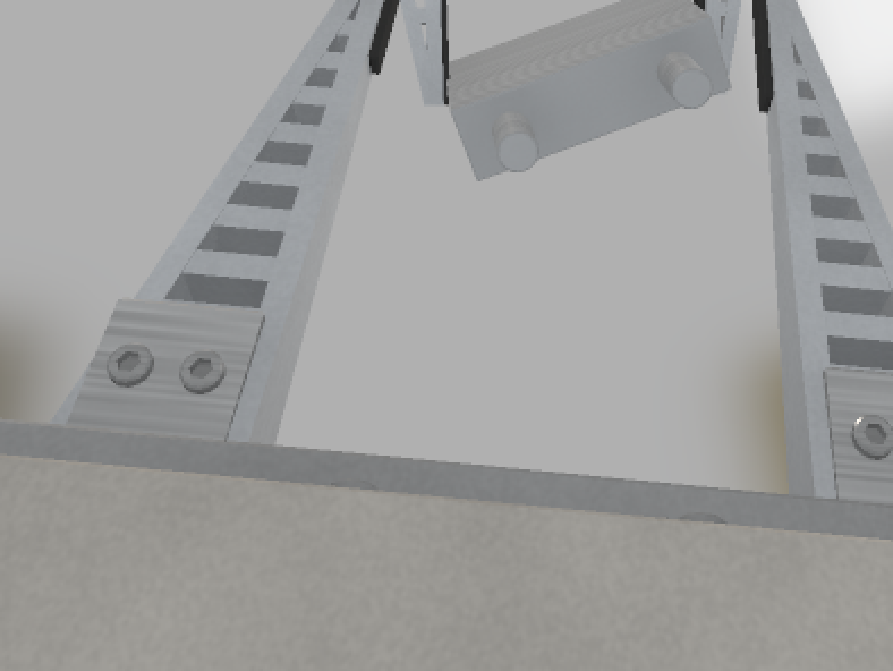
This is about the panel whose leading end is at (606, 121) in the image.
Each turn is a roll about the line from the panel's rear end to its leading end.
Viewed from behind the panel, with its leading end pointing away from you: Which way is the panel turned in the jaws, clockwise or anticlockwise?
Clockwise
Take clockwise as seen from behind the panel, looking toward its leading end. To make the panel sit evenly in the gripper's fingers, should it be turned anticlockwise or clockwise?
Anticlockwise
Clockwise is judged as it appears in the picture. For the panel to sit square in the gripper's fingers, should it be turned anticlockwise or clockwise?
Clockwise
